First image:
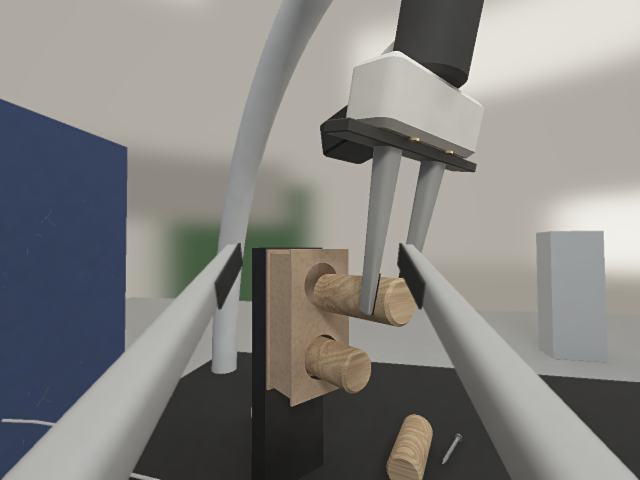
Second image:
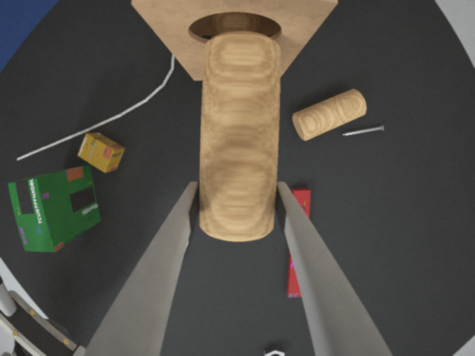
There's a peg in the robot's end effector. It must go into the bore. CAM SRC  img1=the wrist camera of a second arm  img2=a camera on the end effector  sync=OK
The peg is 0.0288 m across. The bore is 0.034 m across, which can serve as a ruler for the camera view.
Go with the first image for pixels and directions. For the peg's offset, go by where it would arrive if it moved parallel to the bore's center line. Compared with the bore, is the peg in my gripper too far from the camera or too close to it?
It's too far from the camera.

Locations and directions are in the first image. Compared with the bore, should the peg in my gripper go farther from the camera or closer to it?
It should go closer to the camera.

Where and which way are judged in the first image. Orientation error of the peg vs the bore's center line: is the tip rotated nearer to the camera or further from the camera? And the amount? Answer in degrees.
2° further

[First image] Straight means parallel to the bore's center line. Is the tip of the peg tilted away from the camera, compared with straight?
Yes
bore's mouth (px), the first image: (322, 284)
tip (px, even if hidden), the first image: (327, 292)
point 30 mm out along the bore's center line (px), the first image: (349, 288)
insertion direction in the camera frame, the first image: [-0.63, 0.02, 0.78]
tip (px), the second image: (242, 43)
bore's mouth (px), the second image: (235, 32)
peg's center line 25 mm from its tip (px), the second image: (240, 106)
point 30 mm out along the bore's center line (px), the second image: (234, 111)
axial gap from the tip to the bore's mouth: 3 mm
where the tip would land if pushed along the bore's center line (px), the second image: (242, 37)
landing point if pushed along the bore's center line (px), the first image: (324, 291)

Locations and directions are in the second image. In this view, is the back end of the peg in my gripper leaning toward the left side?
Yes
